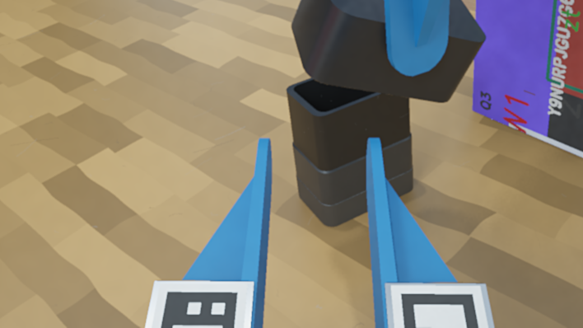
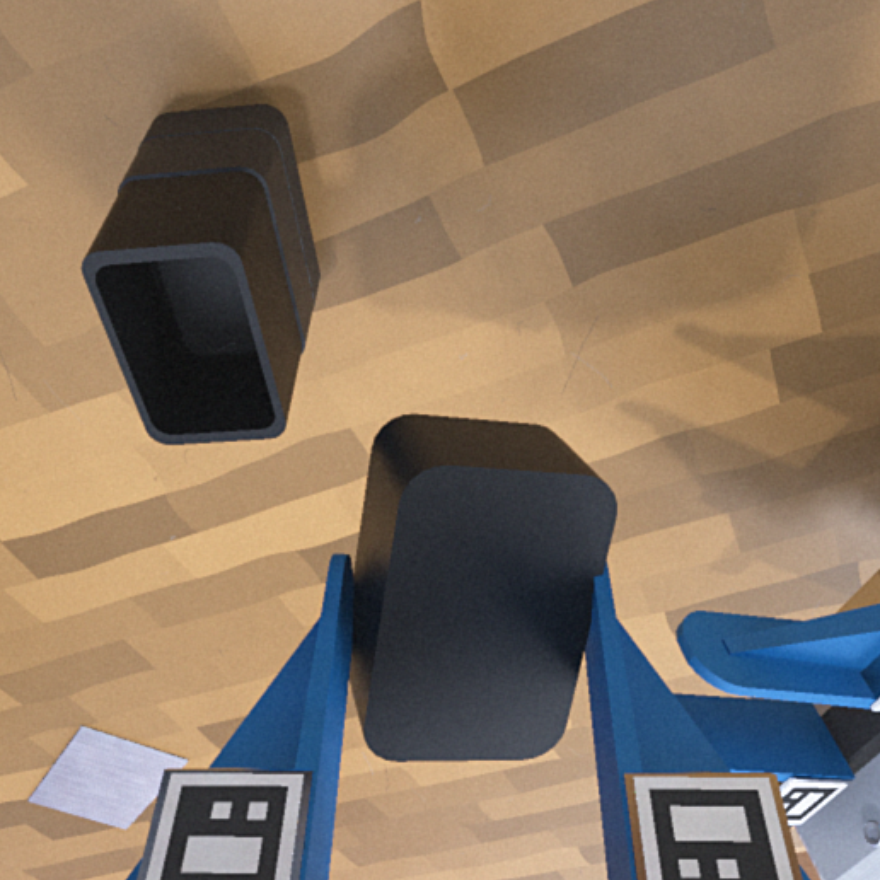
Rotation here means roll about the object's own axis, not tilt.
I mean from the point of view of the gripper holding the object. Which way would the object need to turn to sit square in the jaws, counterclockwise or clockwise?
Counterclockwise
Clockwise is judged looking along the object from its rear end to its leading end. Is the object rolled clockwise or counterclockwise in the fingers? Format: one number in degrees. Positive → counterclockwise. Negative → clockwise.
-10
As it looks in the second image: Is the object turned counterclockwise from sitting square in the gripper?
No
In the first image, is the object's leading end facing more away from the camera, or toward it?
Away
